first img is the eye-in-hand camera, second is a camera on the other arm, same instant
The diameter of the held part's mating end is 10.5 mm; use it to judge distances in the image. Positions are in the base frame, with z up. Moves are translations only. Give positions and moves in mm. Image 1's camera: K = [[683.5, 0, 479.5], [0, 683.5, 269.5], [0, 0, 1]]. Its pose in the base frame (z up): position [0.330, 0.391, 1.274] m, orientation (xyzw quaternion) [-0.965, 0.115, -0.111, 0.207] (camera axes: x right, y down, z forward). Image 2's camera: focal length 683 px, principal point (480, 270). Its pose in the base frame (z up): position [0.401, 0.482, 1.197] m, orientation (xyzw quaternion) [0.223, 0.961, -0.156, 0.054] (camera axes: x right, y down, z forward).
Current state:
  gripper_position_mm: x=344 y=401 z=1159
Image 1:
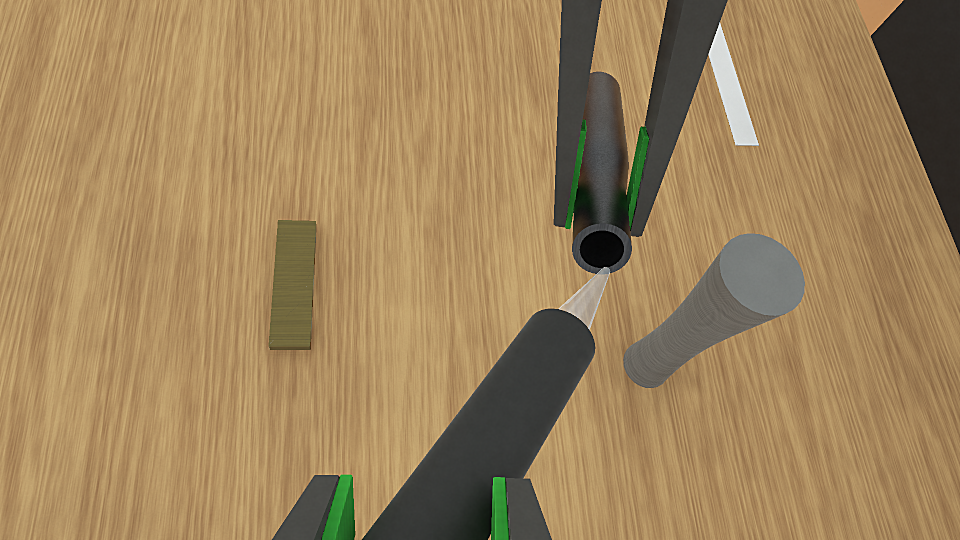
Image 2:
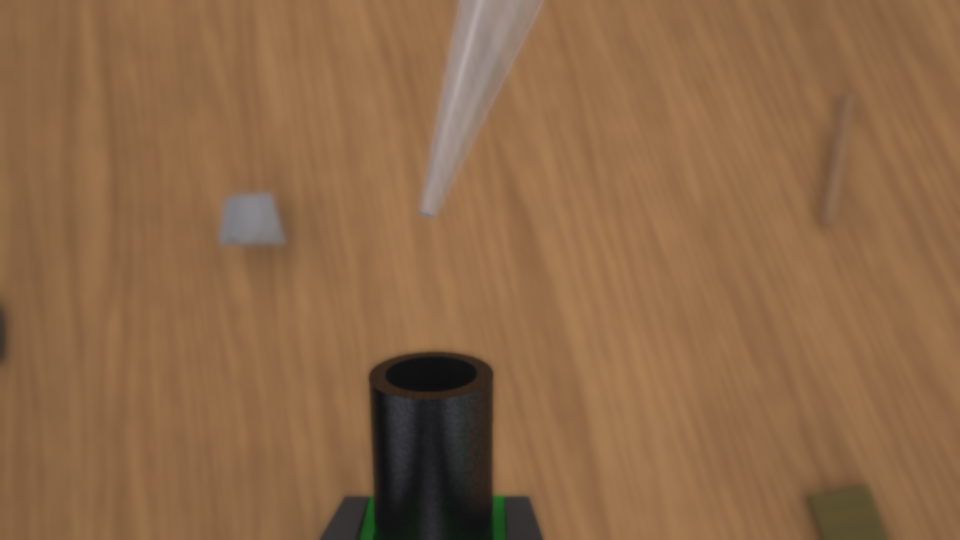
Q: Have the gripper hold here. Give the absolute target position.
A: x=344 y=401 z=1159
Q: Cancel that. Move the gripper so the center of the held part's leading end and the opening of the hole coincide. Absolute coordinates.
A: x=354 y=414 z=1141
